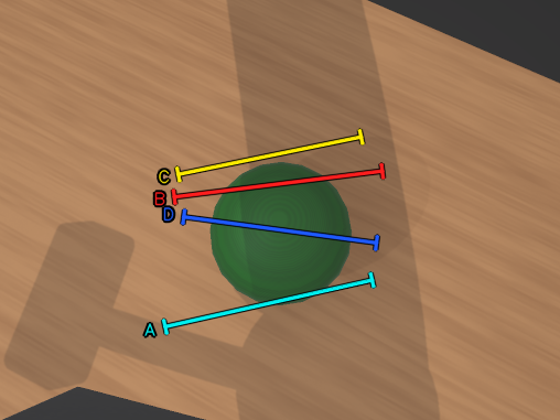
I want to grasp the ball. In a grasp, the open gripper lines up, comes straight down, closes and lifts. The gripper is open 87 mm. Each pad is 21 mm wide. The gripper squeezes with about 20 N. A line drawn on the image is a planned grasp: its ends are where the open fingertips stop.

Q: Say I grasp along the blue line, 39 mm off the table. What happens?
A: It's held firmly, and lifts cleanly.
